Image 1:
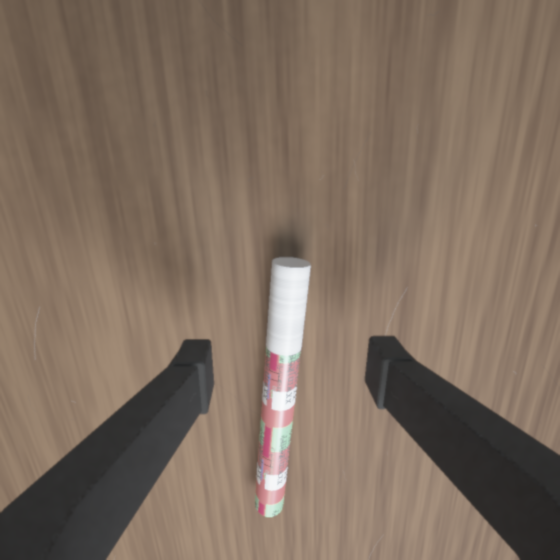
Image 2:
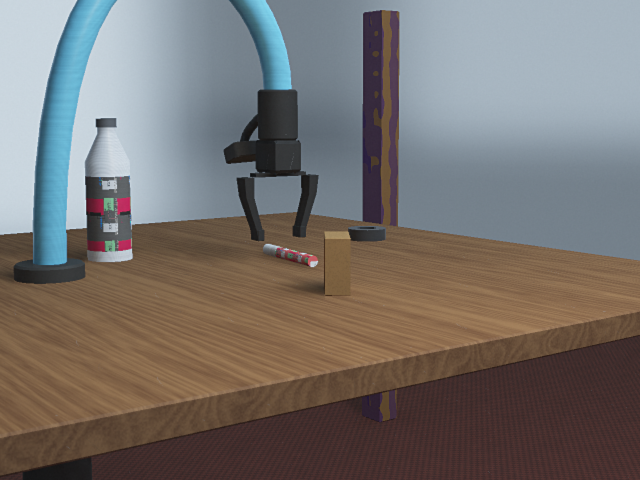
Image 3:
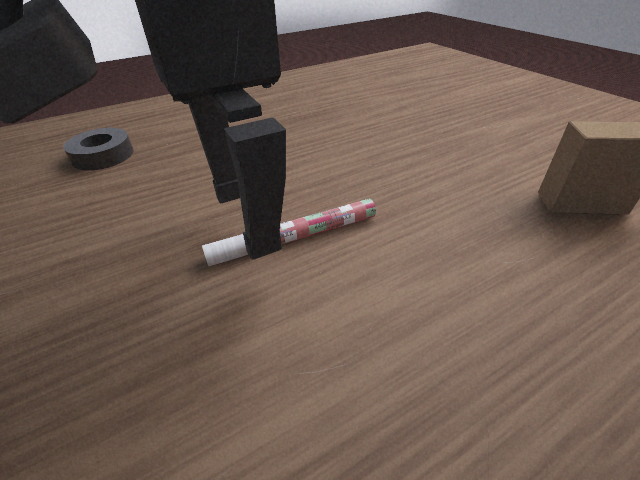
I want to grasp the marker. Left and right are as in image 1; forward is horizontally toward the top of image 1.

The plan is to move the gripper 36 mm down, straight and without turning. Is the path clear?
No.

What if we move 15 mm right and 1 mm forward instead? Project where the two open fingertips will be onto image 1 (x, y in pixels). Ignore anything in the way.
(252, 360) and (404, 356)

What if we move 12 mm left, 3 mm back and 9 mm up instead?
(176, 384) and (340, 380)
